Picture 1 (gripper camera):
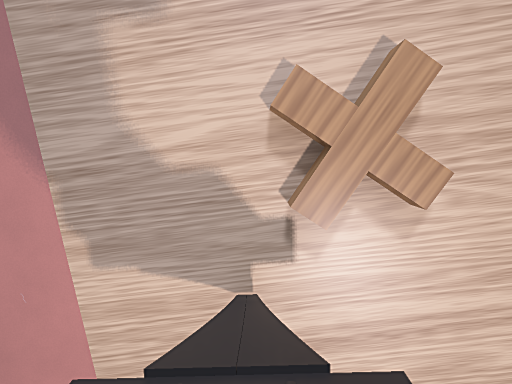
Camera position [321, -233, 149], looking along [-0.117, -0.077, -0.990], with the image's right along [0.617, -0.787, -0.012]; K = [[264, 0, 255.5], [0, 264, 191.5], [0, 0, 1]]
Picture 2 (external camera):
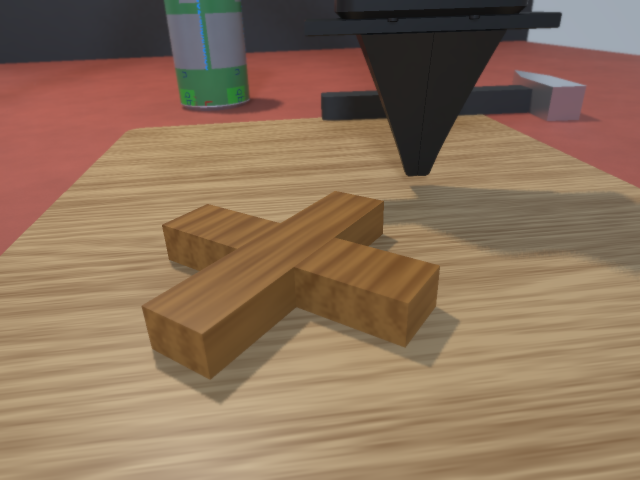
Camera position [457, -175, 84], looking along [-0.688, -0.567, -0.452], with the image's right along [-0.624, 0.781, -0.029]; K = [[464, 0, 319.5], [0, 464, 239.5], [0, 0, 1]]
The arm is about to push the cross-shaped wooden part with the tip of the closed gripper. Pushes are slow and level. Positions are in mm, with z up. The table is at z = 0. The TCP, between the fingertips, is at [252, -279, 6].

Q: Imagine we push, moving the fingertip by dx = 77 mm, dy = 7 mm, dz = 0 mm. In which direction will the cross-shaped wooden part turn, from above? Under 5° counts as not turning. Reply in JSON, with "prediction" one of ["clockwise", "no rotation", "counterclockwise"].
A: {"prediction": "no rotation"}

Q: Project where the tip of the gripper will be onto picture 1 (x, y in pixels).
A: [323, 187]

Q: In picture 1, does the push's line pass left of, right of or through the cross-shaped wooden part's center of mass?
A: Through it

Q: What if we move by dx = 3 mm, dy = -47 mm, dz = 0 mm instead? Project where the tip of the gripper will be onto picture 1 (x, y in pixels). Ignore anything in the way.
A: [313, 340]

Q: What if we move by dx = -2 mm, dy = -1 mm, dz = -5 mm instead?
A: [246, 295]

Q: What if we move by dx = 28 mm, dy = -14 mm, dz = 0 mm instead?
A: [296, 275]
